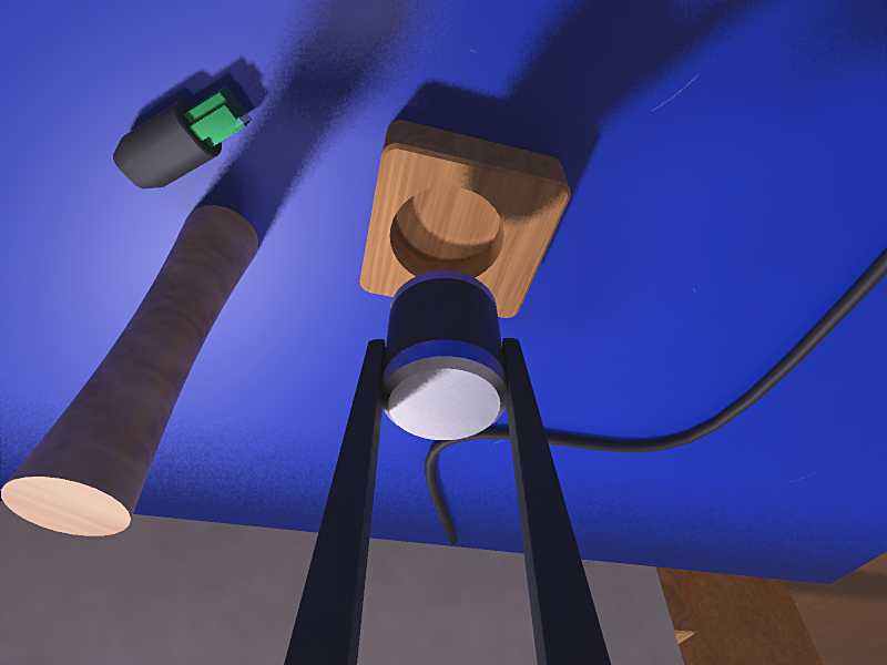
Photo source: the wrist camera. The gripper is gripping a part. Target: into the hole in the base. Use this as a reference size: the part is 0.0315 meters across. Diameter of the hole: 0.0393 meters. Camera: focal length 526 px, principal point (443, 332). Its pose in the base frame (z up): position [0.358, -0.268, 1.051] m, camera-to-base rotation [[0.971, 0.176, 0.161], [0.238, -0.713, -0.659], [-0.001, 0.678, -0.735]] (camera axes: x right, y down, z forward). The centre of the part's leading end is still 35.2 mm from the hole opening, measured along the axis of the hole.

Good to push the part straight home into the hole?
Yes. It's lined up and straight, so push it straight in.
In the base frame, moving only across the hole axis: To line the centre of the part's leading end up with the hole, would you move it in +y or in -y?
+y
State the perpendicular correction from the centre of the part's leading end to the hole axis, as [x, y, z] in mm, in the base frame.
[0.6, 2.2, 0.0]
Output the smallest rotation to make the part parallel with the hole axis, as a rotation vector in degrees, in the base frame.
[0, 0, 0]
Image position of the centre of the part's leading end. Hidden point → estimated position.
(443, 309)
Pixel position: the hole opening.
(446, 238)
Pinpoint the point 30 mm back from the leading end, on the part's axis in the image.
(444, 384)
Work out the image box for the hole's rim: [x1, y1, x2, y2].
[389, 186, 503, 283]
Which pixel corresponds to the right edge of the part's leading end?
(489, 309)
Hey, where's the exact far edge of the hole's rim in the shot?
(446, 284)
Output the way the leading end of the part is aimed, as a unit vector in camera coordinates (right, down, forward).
[-0.01, -0.68, 0.73]
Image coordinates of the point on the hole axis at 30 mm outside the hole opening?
(447, 293)
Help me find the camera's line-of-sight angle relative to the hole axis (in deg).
32.6°
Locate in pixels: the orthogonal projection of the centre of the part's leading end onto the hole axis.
(447, 304)
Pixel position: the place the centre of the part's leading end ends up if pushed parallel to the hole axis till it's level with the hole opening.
(443, 243)
